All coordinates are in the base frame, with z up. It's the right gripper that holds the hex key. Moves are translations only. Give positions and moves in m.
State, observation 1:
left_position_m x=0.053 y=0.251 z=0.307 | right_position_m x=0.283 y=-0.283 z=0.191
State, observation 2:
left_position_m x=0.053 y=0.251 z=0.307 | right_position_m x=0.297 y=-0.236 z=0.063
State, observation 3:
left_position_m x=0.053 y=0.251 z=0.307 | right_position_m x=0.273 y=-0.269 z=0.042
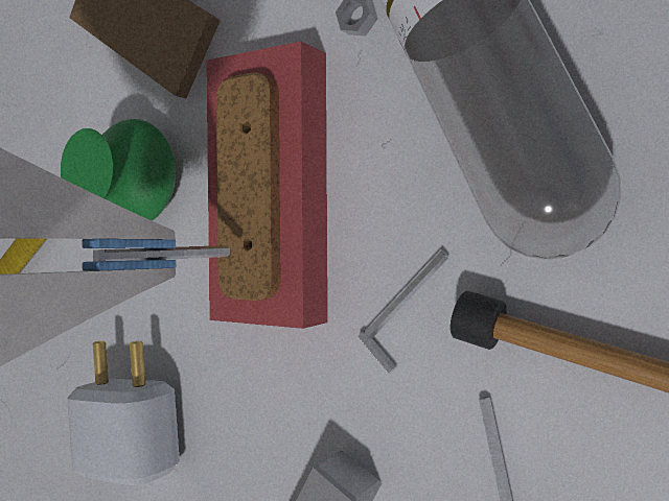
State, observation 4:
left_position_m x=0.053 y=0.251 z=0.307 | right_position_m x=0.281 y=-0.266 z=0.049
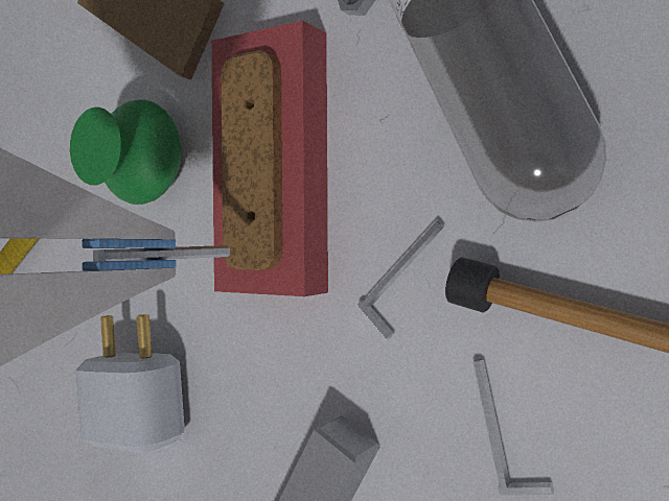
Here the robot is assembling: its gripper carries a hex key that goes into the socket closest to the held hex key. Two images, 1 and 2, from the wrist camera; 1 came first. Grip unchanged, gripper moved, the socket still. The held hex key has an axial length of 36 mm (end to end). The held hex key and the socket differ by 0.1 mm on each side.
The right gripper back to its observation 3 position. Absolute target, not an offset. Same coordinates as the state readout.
x=0.273 y=-0.269 z=0.042
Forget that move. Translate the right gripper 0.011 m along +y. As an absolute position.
x=0.281 y=-0.255 z=0.049
